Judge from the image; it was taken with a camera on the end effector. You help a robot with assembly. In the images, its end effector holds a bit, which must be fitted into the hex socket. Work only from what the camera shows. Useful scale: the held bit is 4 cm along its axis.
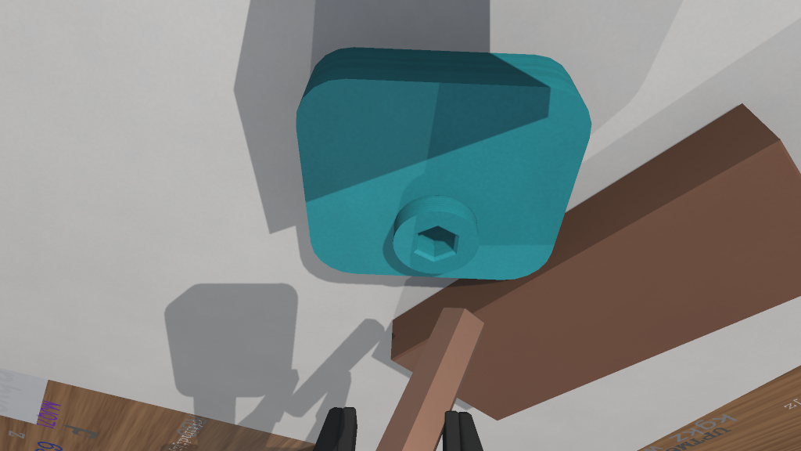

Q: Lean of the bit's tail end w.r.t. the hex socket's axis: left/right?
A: Left
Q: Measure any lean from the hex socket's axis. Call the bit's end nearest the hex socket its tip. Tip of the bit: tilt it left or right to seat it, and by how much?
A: Left by 24°
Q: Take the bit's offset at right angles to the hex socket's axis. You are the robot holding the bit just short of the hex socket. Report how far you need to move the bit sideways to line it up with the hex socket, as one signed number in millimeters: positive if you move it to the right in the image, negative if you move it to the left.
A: -4.7 mm
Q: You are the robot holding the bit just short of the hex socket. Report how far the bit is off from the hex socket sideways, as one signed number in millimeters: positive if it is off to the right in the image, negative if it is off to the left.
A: +4.7 mm
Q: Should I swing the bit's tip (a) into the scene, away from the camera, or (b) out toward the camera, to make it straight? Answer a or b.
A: a
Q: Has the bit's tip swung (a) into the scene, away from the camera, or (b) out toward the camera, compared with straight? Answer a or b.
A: b
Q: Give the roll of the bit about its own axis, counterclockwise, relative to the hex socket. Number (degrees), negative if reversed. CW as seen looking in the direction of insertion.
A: 1
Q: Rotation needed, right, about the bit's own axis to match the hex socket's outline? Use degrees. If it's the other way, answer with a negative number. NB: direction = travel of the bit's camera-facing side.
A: 1
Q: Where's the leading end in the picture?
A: (463, 319)
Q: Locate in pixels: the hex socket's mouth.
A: (436, 244)
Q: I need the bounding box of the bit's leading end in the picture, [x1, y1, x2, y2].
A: [446, 307, 481, 331]
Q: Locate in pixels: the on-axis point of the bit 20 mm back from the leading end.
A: (422, 415)
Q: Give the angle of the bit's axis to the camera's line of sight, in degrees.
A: 59°
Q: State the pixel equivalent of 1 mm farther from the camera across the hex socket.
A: 3.3
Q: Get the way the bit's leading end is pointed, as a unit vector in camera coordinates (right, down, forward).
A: [0.42, -0.67, 0.60]
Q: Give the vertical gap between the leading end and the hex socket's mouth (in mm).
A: 20.8 mm
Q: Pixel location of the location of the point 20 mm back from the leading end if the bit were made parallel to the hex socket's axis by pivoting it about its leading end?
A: (472, 420)
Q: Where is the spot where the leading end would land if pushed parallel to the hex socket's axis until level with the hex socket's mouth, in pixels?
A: (457, 244)
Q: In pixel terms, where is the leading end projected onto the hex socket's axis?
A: (438, 319)
